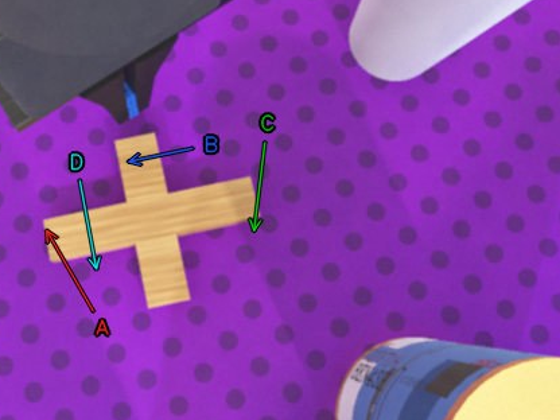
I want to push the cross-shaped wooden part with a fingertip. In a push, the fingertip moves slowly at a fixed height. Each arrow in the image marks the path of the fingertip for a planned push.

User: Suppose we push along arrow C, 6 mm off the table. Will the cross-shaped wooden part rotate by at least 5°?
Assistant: Yes
